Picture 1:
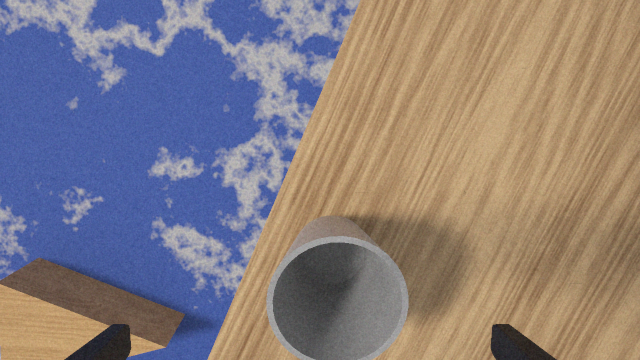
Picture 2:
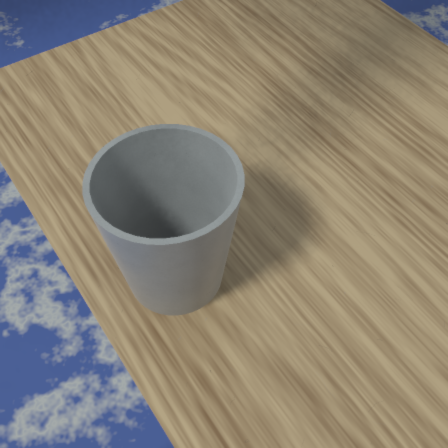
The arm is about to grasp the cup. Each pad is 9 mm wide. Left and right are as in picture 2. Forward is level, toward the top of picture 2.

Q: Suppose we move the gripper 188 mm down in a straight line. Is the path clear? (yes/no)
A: yes
